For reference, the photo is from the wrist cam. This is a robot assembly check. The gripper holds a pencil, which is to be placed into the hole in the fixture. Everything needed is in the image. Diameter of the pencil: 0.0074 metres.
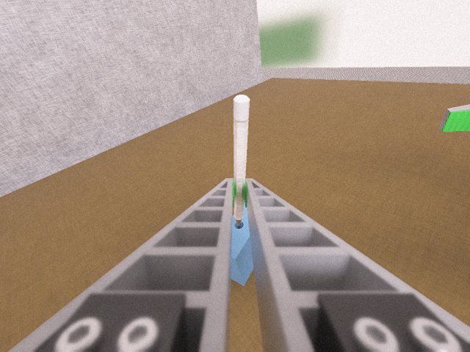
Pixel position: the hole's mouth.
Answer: [239, 225]
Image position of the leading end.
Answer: [238, 227]
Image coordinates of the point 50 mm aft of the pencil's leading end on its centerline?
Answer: [239, 187]
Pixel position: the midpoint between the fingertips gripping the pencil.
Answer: [239, 186]
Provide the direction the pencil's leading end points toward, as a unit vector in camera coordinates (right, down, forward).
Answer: [0.00, 0.72, 0.69]
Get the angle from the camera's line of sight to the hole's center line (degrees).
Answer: 39°
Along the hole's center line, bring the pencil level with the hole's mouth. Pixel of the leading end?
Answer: [238, 229]
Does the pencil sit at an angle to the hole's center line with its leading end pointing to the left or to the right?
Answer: left
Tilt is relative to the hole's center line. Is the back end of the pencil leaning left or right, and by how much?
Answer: Right, 8°
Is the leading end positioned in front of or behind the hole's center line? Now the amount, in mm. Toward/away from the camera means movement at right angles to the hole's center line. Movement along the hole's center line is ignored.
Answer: in front, 4.2 mm
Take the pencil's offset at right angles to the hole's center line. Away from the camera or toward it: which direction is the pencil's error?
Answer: Toward the camera.
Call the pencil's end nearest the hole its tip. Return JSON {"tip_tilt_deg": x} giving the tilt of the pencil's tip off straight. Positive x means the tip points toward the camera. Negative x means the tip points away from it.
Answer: {"tip_tilt_deg": -8}
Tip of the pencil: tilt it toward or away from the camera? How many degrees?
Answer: Toward, 8°
